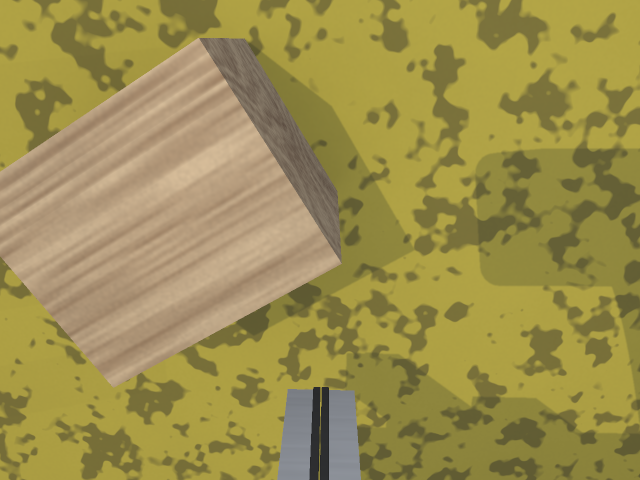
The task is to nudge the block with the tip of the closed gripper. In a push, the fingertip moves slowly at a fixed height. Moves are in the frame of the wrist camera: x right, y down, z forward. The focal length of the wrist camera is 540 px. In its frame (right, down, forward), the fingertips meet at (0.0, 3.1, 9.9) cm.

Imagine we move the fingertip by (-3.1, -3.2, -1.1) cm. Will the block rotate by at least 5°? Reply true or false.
true

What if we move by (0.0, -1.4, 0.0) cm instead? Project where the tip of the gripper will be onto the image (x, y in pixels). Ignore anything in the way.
(320, 334)

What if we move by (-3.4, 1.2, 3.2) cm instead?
(182, 418)
